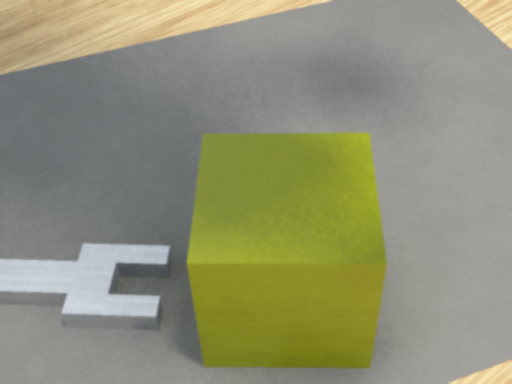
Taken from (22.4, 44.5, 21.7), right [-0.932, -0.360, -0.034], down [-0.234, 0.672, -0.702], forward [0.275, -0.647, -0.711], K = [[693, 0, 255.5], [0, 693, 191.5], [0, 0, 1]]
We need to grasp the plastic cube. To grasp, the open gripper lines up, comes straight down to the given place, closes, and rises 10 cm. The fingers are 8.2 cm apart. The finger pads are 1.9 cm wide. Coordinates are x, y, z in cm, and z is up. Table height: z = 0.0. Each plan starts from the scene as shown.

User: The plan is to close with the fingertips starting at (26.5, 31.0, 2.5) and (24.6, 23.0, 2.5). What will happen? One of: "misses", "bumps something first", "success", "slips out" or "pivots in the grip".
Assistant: bumps something first

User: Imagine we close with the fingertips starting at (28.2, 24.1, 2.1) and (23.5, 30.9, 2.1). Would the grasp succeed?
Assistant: No

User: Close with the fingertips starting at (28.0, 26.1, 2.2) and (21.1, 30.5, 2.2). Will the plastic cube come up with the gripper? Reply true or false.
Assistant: false

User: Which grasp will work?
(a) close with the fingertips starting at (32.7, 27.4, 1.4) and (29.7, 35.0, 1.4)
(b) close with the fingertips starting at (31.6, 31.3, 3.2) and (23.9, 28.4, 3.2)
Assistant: (b)

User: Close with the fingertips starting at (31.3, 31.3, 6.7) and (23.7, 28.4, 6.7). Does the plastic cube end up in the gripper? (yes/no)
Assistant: no

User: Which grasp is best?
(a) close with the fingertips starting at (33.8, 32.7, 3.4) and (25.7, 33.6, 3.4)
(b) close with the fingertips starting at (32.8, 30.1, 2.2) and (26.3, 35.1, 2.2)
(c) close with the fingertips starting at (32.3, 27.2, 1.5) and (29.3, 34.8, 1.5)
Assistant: (c)
